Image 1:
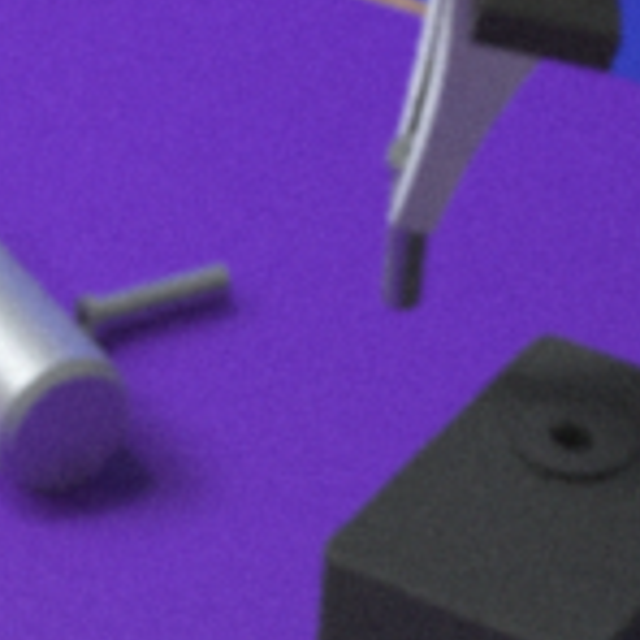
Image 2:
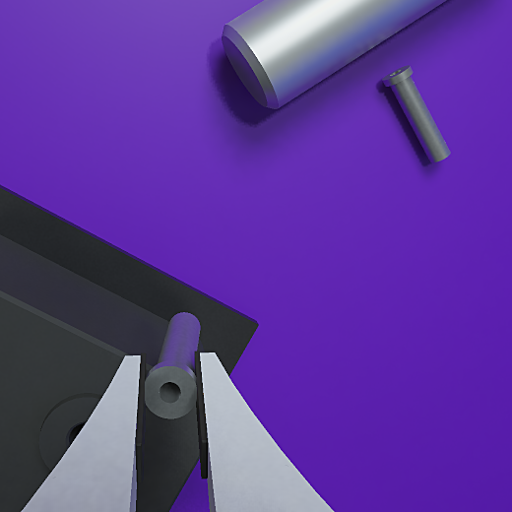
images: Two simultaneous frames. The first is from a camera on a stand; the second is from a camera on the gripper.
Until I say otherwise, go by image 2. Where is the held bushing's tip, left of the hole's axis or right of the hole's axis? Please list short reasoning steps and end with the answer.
Leading end at (184, 327), hole at (84, 440)
Gap along the axis ≈ 9.5 mm
Pushed straight in, it lands at (179, 311)
Its miss has a component of 101.7 px right
Scale that way ≈ 4.87 px/mm
Offset = 101.7 / 4.87 = 20.9 mm
So: right
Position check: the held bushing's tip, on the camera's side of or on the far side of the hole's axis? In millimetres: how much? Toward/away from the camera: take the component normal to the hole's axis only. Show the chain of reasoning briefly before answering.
Image 2: leading end at (184, 327), hole at (84, 440)
Image 1: leading end at (402, 296), hole at (574, 435)
Let g be the gap along the axis, d the offset away from image 2's camera, and s the offset to the right in image 2
s ≈ 20.9 mm
In image 2 it looks -20.3 mm out along the axis: 0.48 g + 0.87 d - 0.13 s = -20.3
In image 1 it looks 17.4 mm out along the axis: 0.82 g + 0.09 d + 0.57 s = 17.4
Solving: g = 9.5 mm, d = -25.4 mm
So: camera's side, 25.4 mm
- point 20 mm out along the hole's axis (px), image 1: (591, 319)
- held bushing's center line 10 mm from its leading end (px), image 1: (407, 245)
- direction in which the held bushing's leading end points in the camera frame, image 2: [0.03, -0.09, 1.00]
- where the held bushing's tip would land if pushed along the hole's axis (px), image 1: (397, 350)
